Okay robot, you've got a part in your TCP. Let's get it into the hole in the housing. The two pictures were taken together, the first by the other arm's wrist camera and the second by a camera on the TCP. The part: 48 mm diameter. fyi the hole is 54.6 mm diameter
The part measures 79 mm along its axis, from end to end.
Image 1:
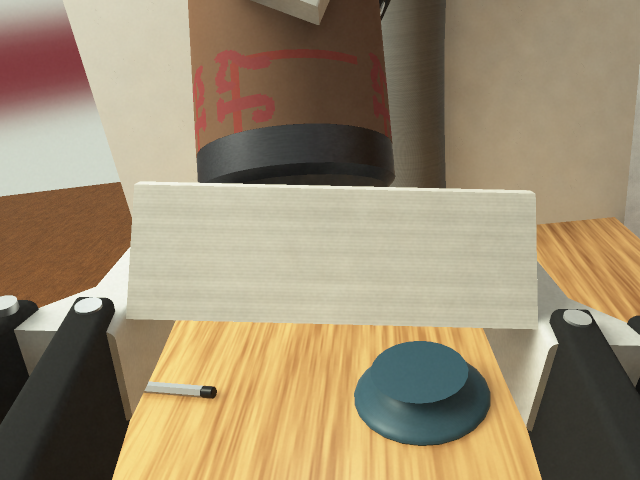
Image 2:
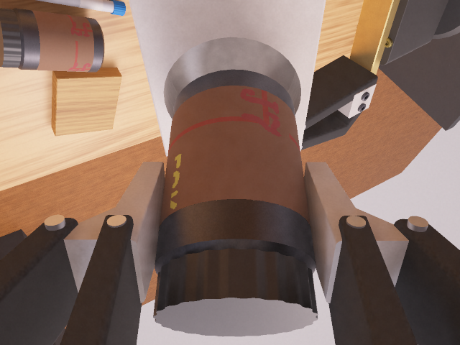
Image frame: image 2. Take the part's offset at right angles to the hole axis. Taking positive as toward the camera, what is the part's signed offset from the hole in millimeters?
-4 mm

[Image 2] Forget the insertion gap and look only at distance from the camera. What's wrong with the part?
Too far from the camera.

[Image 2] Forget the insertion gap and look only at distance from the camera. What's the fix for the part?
Move it toward the camera.

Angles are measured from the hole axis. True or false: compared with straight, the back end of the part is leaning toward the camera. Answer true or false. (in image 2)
false
